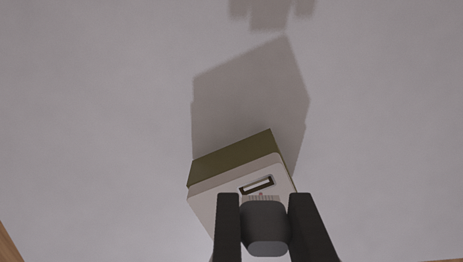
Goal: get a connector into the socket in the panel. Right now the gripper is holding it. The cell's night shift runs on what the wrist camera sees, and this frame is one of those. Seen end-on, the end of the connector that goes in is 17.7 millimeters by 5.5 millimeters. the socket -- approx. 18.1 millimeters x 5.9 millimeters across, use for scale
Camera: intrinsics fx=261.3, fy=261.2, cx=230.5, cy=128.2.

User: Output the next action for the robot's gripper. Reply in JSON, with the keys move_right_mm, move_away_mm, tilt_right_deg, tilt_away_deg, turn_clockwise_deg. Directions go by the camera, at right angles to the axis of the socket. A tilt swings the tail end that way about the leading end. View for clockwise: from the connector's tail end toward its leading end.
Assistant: {"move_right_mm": -0.7, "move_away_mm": 0.7, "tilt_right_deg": 1, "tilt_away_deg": -1, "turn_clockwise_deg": -25}
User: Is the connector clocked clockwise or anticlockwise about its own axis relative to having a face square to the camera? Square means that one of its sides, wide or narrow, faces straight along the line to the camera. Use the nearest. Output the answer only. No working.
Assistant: Clockwise
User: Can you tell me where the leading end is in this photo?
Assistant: (260, 199)
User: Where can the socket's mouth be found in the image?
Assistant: (256, 186)
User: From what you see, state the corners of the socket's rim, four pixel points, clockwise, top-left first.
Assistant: (238, 188), (270, 175), (274, 184), (242, 196)
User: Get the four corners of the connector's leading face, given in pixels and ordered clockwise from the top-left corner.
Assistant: (241, 194), (279, 194), (278, 204), (241, 204)
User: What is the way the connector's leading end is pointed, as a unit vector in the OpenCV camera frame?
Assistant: [0.00, -0.41, 0.91]
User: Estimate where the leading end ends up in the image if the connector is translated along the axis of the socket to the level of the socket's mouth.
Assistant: (257, 184)
